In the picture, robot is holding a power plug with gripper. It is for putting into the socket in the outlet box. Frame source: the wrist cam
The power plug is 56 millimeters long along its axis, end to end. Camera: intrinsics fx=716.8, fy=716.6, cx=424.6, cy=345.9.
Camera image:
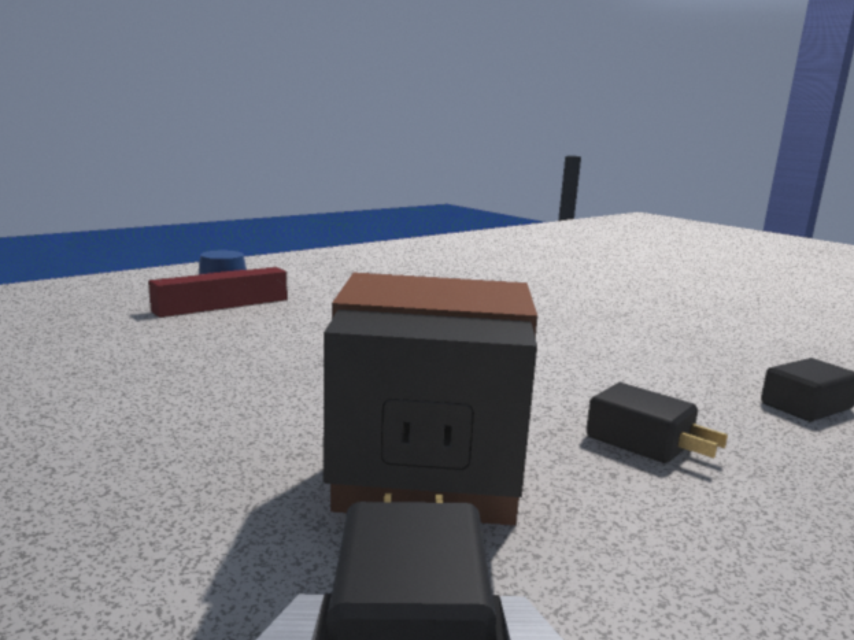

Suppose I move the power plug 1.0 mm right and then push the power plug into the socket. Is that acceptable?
No. Tilt the power plug's back end 3.6° left and 2.5° away from the camera, pivoting on its tip. Then make that move, and guide it straight in.
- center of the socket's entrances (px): (426, 434)
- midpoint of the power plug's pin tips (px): (413, 504)
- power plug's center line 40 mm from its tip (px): (411, 604)
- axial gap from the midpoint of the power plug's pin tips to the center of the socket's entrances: 40.5 mm
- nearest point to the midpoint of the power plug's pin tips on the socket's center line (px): (417, 504)
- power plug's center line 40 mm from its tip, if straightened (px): (398, 610)
